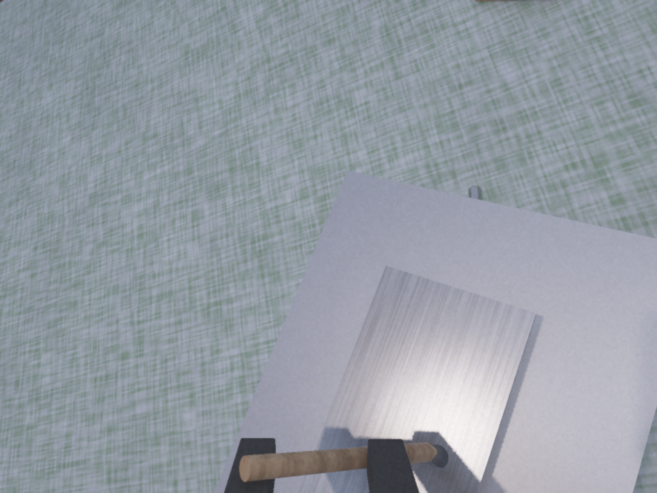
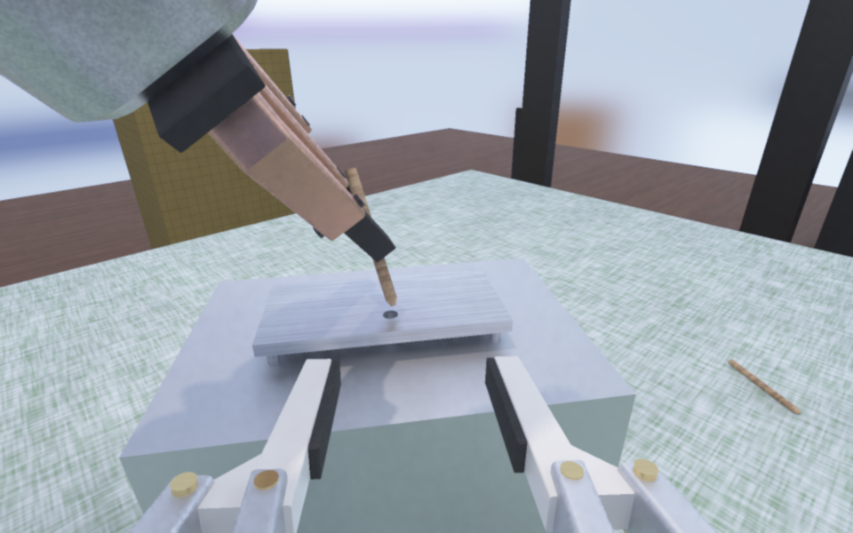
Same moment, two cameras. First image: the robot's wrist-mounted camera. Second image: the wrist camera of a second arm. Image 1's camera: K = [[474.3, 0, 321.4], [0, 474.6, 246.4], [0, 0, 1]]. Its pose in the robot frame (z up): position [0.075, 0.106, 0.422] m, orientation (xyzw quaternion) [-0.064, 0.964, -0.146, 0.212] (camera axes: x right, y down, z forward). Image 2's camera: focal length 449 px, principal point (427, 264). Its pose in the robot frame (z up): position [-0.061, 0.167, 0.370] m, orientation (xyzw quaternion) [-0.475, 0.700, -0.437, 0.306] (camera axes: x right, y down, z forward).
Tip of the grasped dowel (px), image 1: (434, 451)
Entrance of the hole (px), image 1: (436, 456)
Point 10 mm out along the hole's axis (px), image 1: (430, 459)
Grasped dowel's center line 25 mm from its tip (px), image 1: (369, 457)
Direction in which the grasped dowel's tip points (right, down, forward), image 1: [0.81, 0.18, 0.56]
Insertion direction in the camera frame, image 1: [0.39, 0.31, 0.87]
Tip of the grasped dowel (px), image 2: (393, 305)
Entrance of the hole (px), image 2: (390, 314)
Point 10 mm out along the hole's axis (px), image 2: (389, 294)
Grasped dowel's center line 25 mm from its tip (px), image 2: (376, 250)
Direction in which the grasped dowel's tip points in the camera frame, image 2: [0.30, 0.95, -0.01]
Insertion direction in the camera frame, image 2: [0.01, 0.90, 0.43]
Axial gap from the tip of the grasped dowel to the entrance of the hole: 4 mm
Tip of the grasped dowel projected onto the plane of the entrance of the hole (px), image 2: (393, 313)
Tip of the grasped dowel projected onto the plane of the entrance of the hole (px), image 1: (436, 450)
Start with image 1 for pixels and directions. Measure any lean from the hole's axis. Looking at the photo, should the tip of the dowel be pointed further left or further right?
It should be pointed further left.
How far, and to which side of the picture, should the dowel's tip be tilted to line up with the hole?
30.9° to the left
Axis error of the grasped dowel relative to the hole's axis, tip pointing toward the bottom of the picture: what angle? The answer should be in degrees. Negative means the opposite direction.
-1.0
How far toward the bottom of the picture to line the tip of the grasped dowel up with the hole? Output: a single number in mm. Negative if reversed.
2
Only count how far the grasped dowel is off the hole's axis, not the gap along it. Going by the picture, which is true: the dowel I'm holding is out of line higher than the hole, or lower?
higher
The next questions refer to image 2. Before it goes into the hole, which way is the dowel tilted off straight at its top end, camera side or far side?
Far side
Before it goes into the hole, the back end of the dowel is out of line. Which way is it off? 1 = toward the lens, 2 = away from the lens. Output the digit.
2
